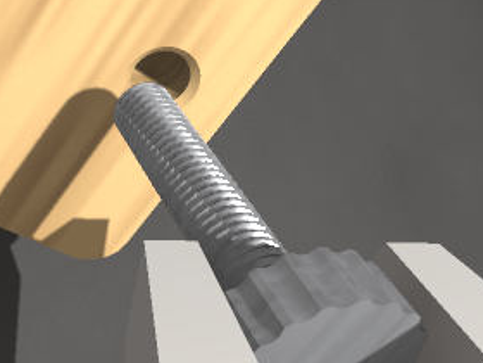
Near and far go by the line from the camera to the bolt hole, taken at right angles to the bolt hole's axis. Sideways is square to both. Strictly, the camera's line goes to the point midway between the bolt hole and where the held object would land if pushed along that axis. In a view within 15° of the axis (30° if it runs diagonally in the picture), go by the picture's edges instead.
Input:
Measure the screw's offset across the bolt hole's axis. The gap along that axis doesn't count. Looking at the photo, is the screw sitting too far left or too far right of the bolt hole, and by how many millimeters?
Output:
Too far left, 3.5 mm

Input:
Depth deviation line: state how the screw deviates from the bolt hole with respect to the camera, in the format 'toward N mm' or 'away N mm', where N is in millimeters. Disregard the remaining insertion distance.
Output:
toward 3.1 mm

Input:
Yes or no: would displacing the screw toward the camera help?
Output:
No

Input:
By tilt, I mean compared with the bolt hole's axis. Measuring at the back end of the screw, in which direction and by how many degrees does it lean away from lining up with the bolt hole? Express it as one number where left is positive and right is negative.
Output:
-10°

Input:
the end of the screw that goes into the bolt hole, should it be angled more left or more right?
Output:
right
